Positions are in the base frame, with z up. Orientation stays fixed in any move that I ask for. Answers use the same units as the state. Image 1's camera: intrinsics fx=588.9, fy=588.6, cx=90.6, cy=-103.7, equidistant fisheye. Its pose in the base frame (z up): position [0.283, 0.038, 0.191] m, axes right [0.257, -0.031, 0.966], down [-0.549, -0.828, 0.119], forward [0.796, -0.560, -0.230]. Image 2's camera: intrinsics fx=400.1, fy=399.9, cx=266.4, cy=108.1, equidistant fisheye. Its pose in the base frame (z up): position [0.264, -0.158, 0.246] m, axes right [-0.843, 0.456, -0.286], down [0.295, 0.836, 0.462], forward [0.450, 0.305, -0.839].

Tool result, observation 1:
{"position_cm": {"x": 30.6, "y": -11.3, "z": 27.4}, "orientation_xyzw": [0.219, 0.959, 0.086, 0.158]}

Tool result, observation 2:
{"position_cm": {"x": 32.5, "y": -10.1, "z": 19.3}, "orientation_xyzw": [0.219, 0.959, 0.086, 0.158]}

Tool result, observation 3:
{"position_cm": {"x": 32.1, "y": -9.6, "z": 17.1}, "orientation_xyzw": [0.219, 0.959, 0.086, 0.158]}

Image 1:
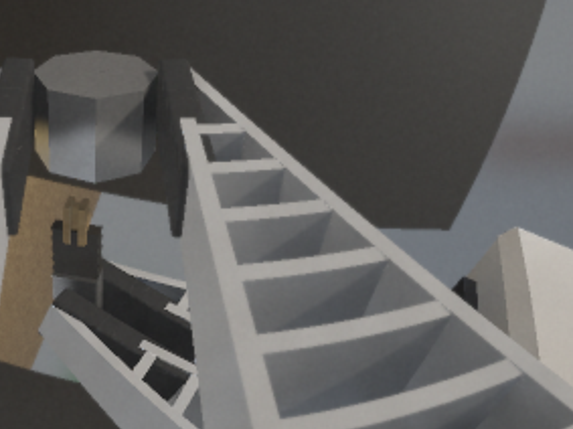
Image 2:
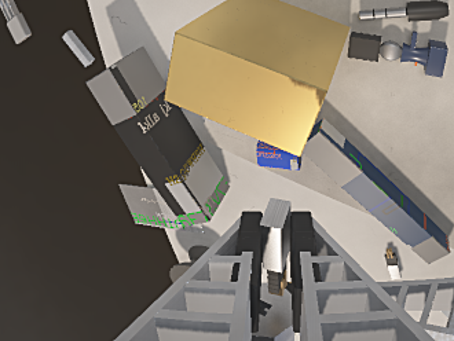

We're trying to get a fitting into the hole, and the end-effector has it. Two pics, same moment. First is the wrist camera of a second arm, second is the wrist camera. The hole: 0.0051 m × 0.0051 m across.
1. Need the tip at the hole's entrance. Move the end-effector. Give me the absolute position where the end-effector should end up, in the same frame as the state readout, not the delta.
{"x": 33.0, "y": -8.9, "z": 17.3}
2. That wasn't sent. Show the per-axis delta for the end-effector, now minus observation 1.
{"x": 1.5, "y": 1.7, "z": -10.3}
